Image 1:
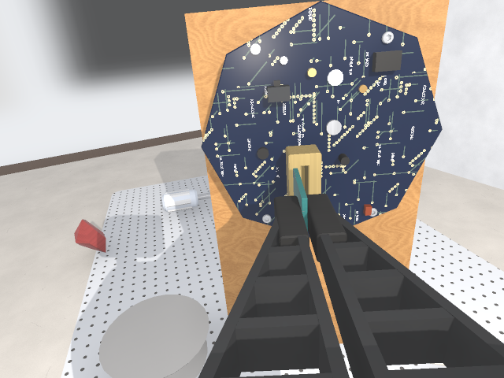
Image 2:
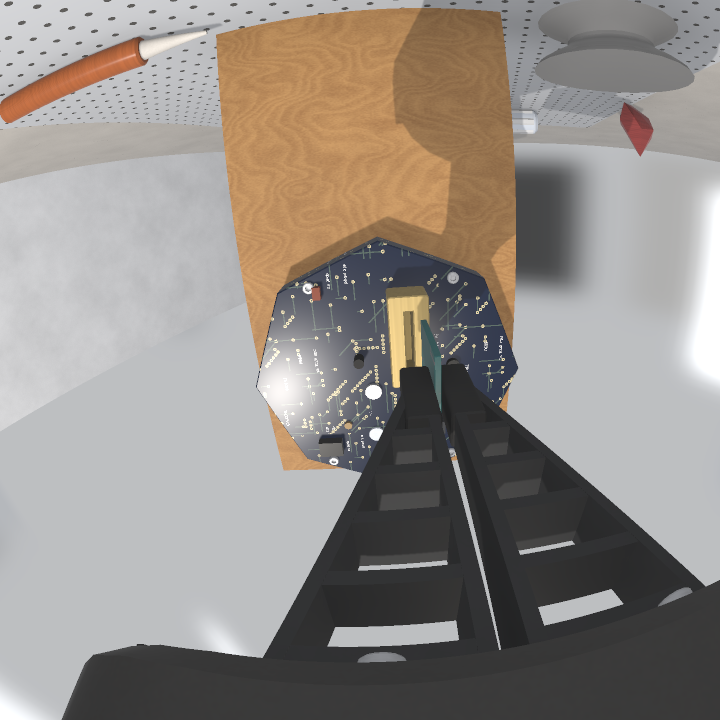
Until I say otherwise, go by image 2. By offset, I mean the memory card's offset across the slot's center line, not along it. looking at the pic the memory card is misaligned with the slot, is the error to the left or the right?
to the right
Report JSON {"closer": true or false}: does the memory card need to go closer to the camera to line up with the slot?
{"closer": true}
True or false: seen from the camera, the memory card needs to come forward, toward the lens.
True
